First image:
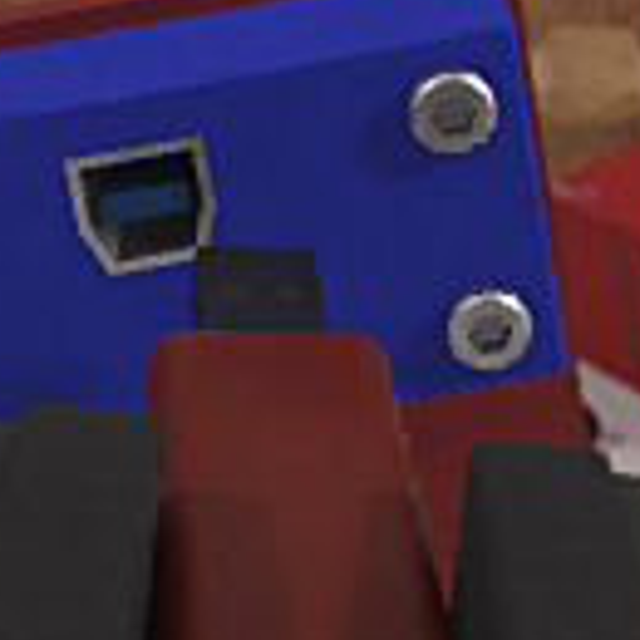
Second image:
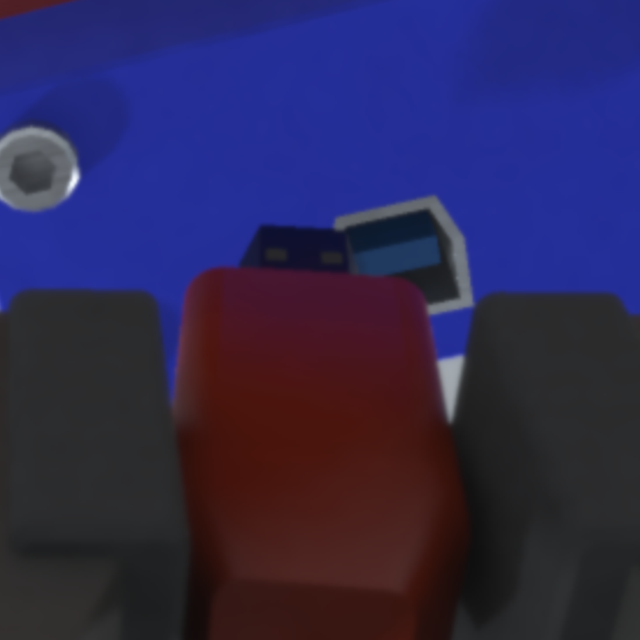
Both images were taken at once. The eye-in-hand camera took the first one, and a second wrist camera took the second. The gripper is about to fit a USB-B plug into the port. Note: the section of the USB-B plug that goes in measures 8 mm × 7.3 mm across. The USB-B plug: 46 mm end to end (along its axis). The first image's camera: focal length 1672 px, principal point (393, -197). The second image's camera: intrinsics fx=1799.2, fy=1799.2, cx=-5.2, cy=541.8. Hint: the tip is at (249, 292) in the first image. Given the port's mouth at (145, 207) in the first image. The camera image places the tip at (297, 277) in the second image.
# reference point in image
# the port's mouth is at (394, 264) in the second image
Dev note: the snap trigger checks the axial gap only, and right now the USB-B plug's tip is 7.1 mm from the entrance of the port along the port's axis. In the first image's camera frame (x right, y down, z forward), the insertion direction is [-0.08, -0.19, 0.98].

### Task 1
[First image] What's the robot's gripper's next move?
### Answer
Tilt the USB-B plug's tail end 5 degrees left and 5 degrees towards the camera, pivoting on its tip. Roll it 16 degrees counterclockwise, as seen from its tail end. Move the USB-B plug 7.8 mm left and 2.5 mm towards the camera. Then guide it straight in.
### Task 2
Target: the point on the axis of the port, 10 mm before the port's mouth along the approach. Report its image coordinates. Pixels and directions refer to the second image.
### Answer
(414, 332)
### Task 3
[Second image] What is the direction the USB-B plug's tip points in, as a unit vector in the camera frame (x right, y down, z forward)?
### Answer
[0.13, -0.50, 0.86]
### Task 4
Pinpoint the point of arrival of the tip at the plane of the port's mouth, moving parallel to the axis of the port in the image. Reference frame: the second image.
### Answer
(288, 230)
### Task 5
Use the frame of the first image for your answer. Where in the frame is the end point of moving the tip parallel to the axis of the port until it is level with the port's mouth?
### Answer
(250, 245)
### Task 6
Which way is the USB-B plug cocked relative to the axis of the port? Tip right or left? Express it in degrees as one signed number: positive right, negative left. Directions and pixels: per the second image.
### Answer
3
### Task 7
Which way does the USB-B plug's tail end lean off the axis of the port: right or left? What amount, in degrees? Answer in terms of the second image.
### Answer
left, 3 degrees
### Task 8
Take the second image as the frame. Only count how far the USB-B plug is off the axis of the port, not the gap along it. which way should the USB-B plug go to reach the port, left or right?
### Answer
right
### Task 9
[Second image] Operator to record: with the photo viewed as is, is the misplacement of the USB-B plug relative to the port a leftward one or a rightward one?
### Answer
Leftward
